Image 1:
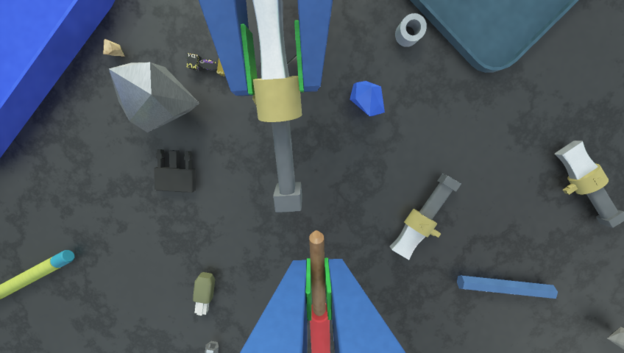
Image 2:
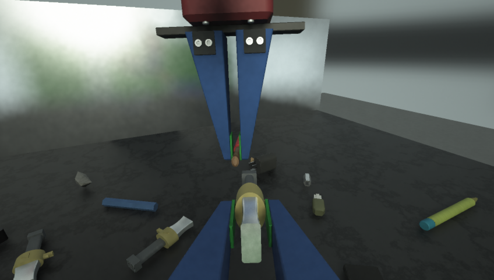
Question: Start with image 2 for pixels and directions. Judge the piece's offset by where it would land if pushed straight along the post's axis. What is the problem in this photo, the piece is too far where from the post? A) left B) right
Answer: B
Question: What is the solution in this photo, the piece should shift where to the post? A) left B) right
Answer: A
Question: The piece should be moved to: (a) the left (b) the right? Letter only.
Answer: a
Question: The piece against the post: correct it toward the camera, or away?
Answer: toward the camera
